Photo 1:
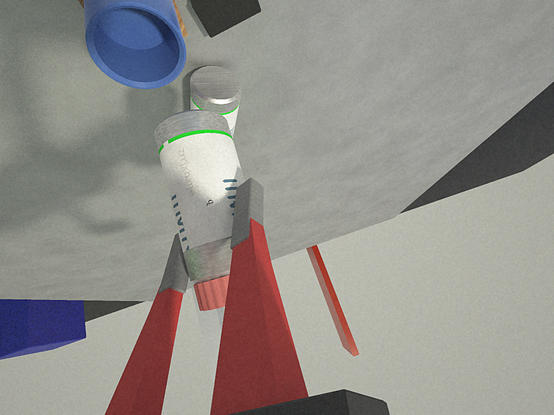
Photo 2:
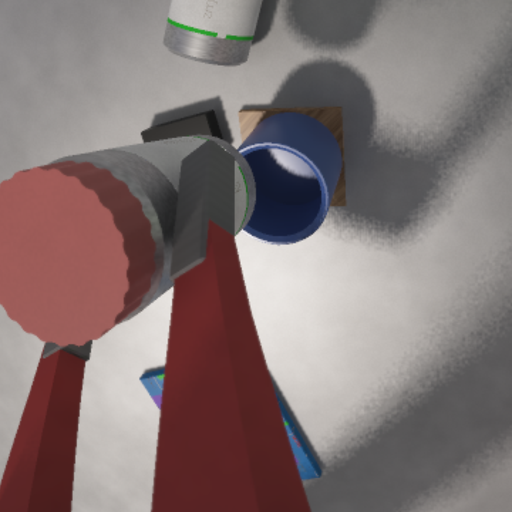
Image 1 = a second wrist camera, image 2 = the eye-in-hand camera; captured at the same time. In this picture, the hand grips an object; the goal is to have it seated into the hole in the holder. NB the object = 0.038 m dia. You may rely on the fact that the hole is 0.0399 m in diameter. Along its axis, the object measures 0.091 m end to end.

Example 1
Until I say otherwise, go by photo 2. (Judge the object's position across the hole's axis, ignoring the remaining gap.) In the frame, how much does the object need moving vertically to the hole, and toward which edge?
18.9 mm, toward the bottom edge
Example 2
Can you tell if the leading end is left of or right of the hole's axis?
left
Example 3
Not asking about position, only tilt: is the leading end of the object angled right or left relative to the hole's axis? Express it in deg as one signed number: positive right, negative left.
0
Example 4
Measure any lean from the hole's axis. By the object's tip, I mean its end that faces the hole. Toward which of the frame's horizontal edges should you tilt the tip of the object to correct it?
Toward the top edge
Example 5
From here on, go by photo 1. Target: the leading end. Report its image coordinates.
(191, 127)
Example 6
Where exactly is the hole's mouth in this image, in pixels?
(139, 51)
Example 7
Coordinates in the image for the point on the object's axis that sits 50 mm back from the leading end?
(215, 217)
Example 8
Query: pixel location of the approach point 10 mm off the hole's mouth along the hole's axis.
(142, 64)
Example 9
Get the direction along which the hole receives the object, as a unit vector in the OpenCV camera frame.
[-0.31, -0.86, 0.41]
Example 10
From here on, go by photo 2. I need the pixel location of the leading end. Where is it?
(203, 190)
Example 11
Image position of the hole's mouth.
(272, 195)
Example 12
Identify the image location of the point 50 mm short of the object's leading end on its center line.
(138, 219)
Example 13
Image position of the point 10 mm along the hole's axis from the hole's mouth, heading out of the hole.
(266, 206)
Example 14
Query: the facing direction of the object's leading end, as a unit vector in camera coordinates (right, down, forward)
[0.24, -0.16, 0.96]
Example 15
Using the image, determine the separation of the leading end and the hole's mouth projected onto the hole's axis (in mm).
39.4 mm
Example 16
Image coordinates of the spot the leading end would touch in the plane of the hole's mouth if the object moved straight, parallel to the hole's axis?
(237, 149)
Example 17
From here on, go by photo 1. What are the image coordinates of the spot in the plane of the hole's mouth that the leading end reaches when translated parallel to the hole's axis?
(179, 77)
